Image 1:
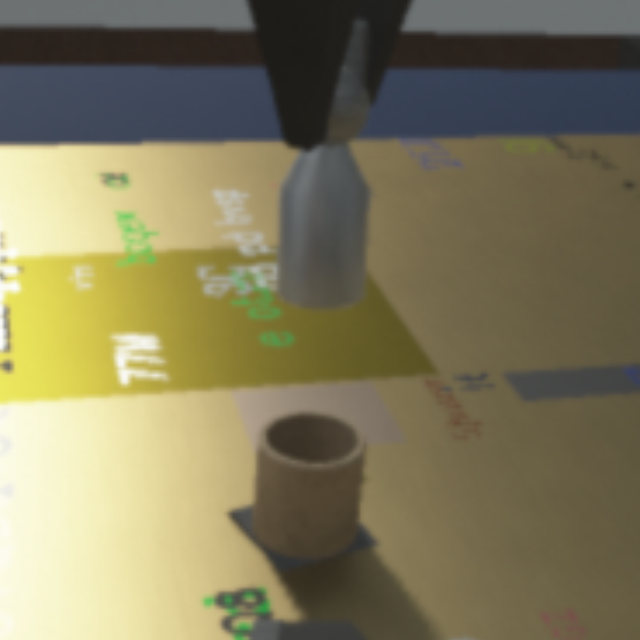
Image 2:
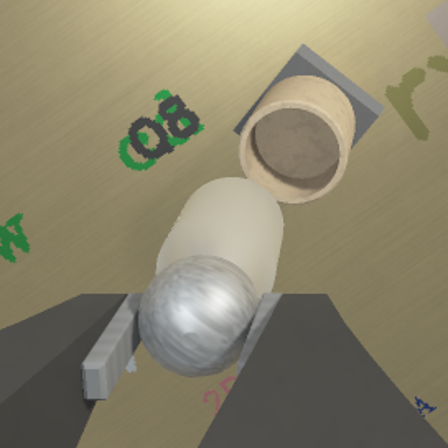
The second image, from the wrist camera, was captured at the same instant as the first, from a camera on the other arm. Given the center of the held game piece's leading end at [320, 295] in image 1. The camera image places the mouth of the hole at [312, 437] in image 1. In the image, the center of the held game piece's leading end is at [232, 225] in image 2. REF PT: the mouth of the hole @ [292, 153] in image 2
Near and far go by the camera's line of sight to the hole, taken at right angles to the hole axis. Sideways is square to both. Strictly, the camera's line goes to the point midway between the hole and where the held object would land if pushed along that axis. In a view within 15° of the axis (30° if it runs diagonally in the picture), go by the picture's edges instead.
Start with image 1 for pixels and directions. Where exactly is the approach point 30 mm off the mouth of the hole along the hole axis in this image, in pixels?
[325, 282]

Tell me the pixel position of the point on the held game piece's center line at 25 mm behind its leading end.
[326, 146]

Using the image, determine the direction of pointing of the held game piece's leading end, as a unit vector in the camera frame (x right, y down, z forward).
[-0.06, 0.95, 0.31]

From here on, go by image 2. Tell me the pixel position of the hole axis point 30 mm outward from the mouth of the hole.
[263, 219]

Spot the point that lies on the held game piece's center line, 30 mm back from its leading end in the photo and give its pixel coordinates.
[202, 309]

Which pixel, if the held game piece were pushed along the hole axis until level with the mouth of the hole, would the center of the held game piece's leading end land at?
[266, 159]

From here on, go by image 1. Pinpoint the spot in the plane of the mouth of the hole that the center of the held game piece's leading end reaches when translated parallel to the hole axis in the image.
[307, 451]

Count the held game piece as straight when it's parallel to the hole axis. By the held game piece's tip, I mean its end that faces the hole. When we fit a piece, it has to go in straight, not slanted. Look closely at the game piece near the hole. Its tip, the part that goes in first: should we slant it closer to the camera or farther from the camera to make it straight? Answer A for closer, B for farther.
B

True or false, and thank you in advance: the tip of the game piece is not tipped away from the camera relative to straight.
True

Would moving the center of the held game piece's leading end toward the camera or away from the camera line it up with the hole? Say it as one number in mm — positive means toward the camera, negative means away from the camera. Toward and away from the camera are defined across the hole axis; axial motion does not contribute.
-4.5

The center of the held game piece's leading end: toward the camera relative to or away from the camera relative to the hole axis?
toward

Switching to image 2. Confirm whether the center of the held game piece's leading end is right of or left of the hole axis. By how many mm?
left, 3.6 mm
